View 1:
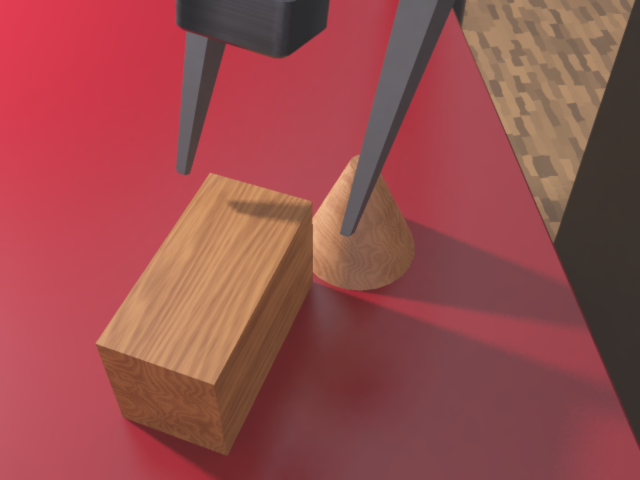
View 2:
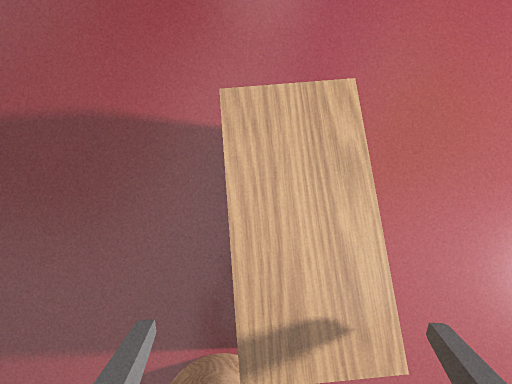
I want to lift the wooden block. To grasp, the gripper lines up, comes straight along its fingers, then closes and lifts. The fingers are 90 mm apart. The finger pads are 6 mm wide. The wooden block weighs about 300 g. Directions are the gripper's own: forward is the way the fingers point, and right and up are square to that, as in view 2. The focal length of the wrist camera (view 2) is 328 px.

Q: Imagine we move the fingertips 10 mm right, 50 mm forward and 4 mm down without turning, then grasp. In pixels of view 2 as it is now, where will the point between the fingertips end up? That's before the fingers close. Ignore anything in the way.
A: (302, 256)

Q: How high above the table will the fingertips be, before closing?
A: 39 mm

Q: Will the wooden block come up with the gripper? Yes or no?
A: Yes
